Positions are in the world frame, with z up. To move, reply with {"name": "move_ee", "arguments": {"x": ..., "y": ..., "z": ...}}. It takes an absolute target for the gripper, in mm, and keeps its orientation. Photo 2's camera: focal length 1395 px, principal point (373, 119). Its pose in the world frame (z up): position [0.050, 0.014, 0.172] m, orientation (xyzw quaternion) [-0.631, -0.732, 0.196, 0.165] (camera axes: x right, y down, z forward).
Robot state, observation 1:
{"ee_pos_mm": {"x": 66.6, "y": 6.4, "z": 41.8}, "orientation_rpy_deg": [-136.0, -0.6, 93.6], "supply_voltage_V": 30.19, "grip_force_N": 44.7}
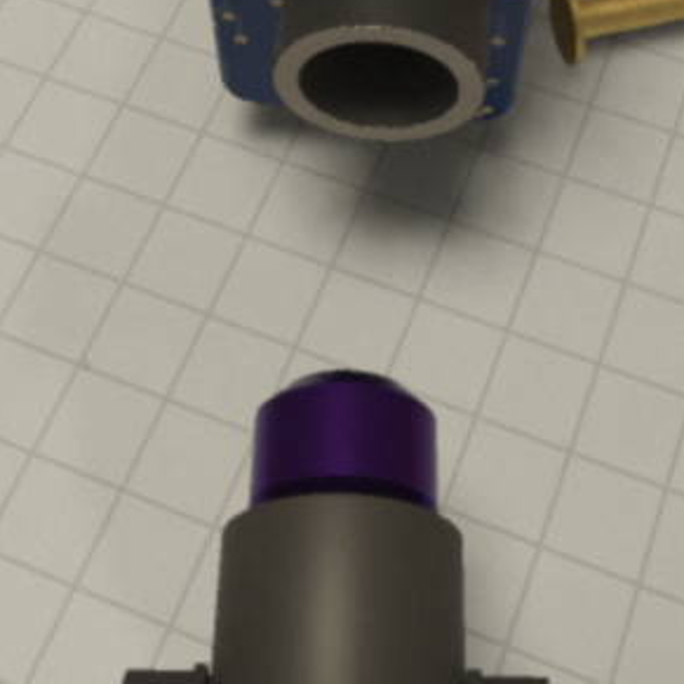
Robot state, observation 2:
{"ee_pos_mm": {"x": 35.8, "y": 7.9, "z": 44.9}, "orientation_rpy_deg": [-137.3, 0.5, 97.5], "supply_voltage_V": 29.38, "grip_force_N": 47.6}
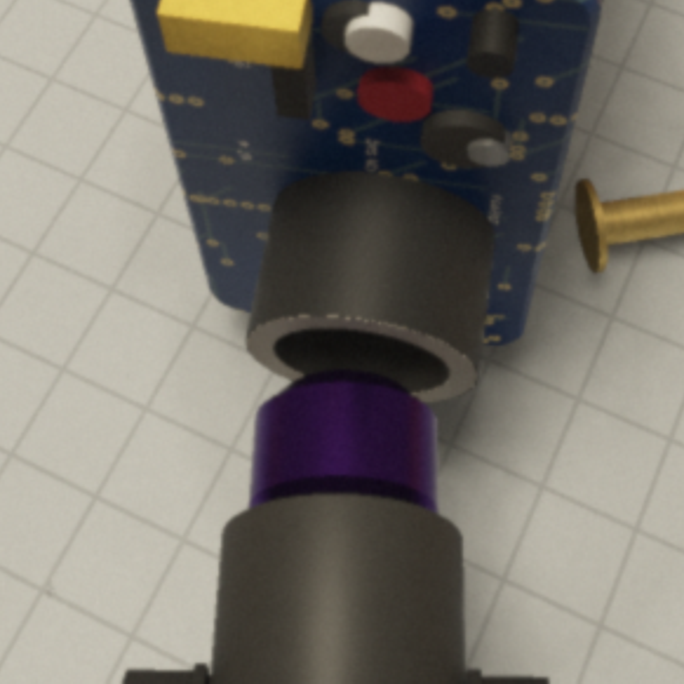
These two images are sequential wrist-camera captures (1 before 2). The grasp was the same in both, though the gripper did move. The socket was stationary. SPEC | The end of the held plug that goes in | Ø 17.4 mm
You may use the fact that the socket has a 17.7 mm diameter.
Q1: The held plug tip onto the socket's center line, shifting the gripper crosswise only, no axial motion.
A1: {"name": "move_ee", "arguments": {"x": 35.8, "y": 8.7, "z": 43.5}}

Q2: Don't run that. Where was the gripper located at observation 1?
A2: {"x": 66.6, "y": 6.4, "z": 41.8}
